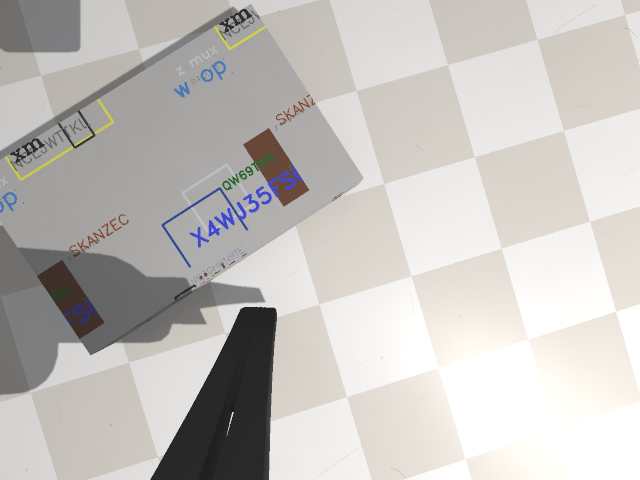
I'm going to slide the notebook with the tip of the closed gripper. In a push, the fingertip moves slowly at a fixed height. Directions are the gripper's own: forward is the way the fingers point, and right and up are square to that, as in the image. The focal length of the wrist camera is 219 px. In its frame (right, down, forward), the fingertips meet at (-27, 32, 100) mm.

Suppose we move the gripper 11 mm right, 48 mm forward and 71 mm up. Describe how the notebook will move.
It slides, and turns counterclockwise by about 30° (seen from above).

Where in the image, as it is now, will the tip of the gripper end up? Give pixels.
(287, 122)

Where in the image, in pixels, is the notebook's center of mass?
(180, 181)

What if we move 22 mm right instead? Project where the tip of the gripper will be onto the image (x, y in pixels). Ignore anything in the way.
(307, 310)

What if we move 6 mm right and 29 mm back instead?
(258, 378)

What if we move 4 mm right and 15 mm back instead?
(262, 341)

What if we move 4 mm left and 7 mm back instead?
(247, 324)
